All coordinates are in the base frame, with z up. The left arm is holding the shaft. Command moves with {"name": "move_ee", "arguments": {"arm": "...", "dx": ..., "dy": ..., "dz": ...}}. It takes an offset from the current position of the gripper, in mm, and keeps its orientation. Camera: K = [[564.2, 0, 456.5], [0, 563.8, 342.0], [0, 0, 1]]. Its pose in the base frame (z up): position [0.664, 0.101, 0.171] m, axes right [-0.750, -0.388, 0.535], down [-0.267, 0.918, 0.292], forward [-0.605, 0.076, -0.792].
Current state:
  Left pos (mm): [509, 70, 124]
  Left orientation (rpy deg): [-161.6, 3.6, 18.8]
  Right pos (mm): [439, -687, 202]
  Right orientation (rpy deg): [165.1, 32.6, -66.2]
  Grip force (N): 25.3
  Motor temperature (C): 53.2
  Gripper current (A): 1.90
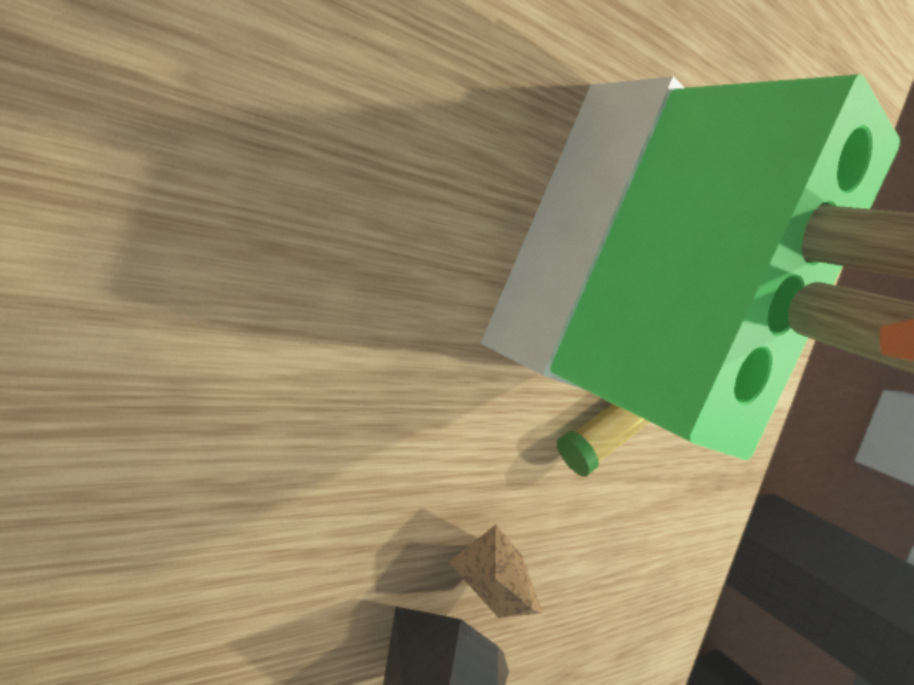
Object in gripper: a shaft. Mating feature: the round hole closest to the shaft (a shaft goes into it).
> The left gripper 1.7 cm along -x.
{"name": "move_ee", "arguments": {"arm": "left", "dx": -17, "dy": 0, "dz": 0}}
